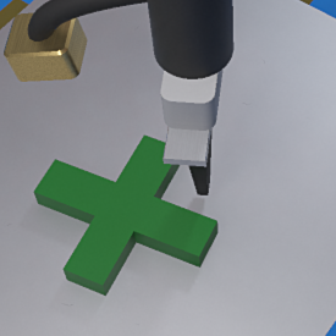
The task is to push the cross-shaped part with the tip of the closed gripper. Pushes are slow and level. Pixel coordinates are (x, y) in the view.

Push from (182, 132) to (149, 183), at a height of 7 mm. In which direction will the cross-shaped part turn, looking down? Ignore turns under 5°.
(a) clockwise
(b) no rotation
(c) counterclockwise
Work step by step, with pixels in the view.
In the view, it goes mostly down.
The center of mass is at (125, 212).
The push's line passes through the center of mass.
Pushing down, through the center of mass, slides it with almost no turn.
Answer: b
